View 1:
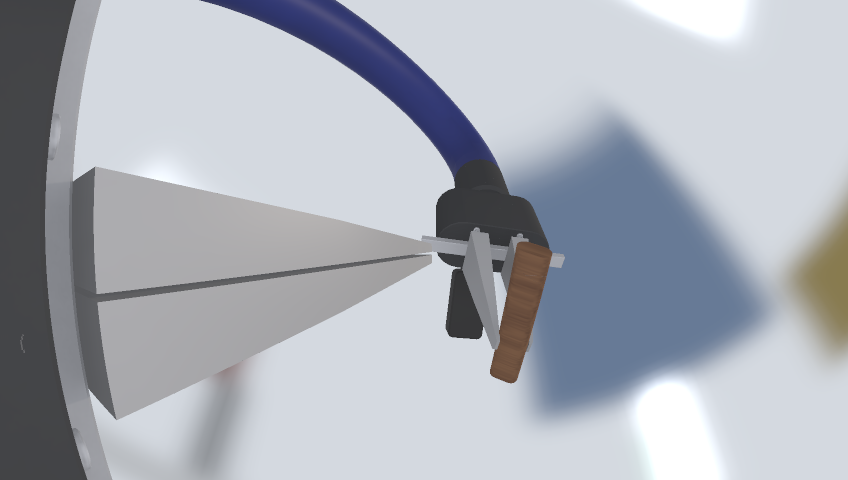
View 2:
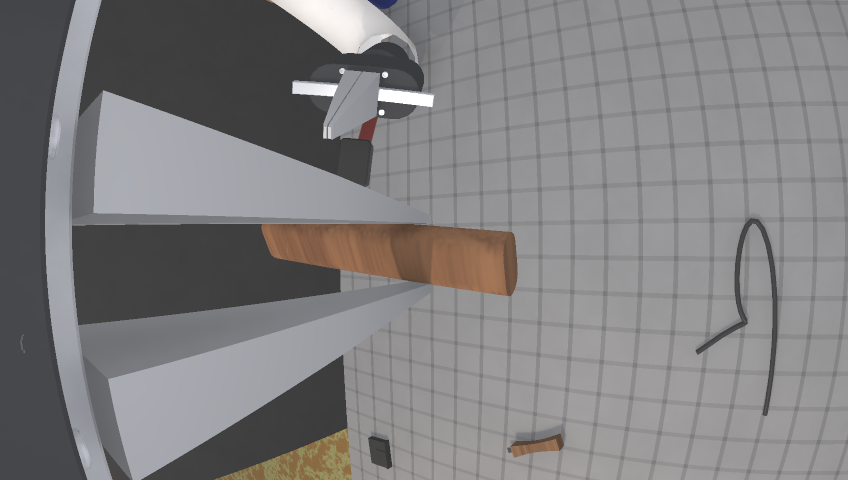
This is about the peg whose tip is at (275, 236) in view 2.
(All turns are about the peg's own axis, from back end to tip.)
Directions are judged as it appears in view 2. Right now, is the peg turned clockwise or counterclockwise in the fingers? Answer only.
counterclockwise
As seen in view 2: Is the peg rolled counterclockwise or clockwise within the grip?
counterclockwise
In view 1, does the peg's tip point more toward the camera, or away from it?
toward
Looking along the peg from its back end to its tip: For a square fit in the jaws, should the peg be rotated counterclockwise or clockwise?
clockwise
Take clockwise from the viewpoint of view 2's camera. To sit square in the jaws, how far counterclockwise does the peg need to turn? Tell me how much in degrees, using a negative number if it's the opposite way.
-28
